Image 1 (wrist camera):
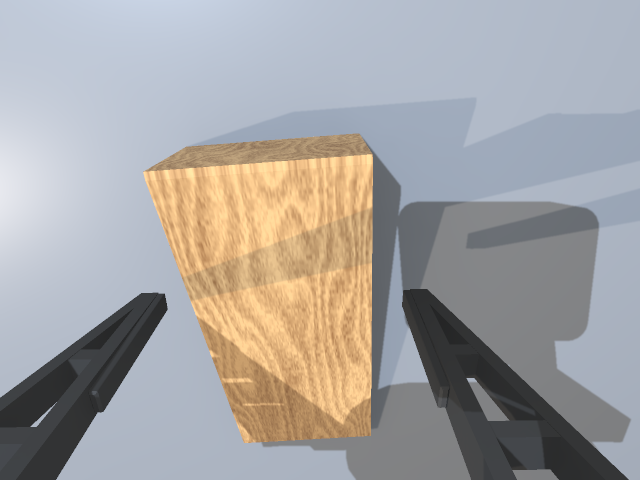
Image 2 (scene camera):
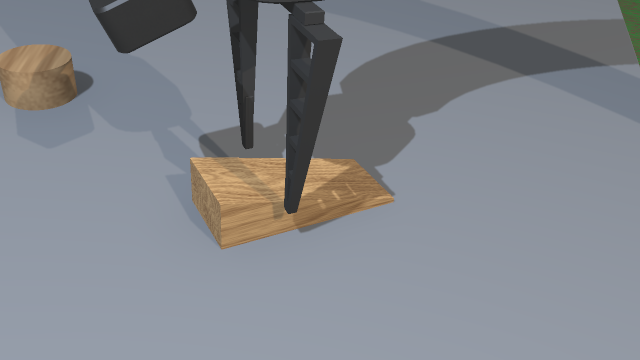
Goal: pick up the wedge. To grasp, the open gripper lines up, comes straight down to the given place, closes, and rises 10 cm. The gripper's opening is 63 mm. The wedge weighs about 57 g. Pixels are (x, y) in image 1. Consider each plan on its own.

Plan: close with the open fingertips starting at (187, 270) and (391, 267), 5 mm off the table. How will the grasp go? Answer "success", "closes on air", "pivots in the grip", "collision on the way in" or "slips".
success

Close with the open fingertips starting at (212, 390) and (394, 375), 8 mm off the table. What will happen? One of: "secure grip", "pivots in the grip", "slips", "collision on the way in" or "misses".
secure grip

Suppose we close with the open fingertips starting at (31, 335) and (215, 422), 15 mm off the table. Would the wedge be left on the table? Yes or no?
Yes

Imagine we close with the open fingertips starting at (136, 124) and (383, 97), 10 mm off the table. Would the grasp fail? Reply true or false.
true

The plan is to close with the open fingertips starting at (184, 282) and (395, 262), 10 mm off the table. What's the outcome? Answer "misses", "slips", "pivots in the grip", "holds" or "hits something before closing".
holds

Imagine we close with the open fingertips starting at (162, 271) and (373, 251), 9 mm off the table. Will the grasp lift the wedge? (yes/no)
yes
